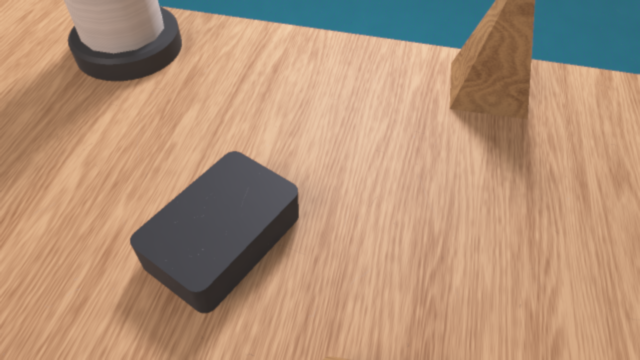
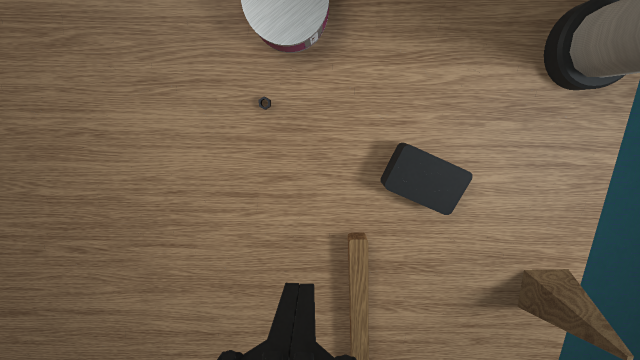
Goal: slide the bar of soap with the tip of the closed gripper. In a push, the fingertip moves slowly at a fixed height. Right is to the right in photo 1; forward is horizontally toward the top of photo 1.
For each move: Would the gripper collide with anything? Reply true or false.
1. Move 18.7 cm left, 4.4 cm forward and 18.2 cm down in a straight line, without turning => true
